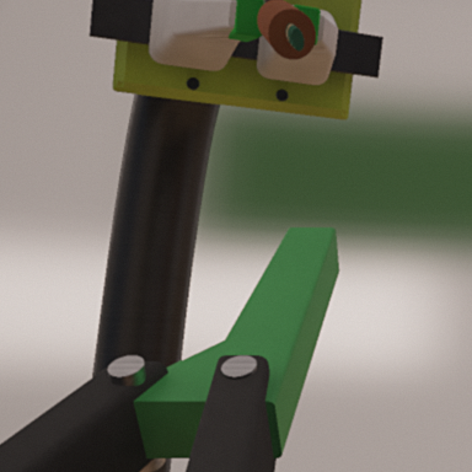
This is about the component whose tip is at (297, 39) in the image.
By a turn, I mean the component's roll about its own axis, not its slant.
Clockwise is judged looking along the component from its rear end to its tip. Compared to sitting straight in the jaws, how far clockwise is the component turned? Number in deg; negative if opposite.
18
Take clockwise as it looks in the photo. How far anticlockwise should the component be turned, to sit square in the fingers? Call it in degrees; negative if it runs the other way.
-18
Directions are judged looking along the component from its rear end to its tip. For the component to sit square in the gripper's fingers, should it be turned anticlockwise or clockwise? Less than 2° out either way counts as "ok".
Anticlockwise
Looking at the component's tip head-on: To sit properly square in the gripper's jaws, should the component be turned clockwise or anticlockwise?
Clockwise
